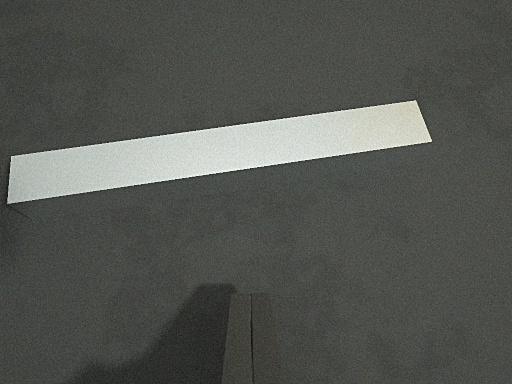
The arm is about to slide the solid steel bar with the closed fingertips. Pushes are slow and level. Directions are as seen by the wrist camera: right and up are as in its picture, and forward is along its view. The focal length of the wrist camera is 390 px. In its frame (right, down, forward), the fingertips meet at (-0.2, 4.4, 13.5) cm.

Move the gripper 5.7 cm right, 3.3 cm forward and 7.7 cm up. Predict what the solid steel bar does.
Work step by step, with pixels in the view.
The push goes from (250, 318) to (383, 114).
In the view, it goes mostly up.
The center of mass is at (226, 160). Projected to the push's height, it's at (225, 156).
The push's line passes right of the center of mass.
Pushing up, right of the center of mass, turns it counterclockwise.
Answer: It slides, and turns counterclockwise by about 15° (seen from above).

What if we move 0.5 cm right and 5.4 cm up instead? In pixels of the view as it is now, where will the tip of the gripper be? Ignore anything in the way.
(264, 161)
